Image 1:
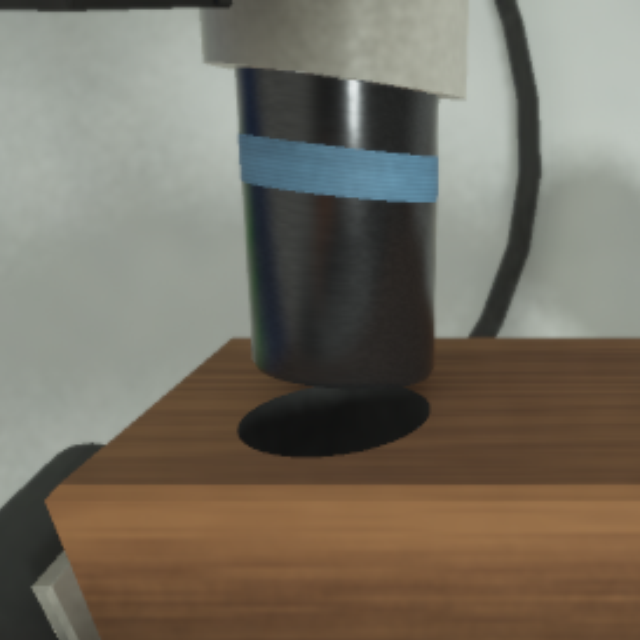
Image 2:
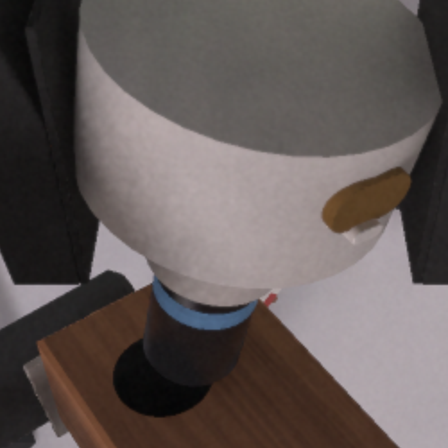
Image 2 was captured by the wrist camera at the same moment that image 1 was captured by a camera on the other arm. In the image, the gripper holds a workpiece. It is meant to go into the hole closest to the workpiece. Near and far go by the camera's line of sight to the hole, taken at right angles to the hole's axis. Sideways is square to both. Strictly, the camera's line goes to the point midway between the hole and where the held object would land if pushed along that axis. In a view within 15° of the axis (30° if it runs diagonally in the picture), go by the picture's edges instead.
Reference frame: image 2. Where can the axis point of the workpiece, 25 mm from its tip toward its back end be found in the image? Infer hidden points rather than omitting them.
(218, 237)

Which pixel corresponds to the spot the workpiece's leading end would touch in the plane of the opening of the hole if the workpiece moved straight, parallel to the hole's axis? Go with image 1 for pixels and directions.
(350, 392)

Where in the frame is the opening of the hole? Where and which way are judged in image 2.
(163, 373)

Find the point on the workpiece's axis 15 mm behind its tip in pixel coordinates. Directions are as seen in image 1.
(342, 185)

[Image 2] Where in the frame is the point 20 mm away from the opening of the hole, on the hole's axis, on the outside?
(152, 289)

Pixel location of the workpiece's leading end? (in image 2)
(191, 346)

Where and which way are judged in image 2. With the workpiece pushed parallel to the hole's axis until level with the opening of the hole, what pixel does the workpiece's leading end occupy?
(191, 355)

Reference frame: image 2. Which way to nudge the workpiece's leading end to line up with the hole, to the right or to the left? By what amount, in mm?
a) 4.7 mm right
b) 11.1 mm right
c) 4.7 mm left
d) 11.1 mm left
c

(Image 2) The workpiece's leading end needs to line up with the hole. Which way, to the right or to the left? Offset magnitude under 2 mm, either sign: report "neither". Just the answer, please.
left

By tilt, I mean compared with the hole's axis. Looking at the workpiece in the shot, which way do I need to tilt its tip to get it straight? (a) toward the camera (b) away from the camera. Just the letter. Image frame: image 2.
a

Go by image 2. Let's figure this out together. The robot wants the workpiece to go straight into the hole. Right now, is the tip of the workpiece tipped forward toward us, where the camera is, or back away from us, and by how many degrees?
Back away from us, 2 degrees.

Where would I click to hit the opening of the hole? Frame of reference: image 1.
(336, 416)

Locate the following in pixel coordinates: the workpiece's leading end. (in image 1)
(345, 369)

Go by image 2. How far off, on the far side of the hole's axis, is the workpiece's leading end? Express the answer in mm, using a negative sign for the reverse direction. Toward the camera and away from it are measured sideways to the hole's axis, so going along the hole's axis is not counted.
2.8

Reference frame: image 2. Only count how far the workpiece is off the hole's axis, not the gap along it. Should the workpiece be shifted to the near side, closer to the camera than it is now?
Yes

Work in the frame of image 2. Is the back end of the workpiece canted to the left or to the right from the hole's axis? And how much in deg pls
11° right

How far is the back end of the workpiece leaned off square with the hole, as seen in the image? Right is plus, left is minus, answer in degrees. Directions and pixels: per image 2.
11°
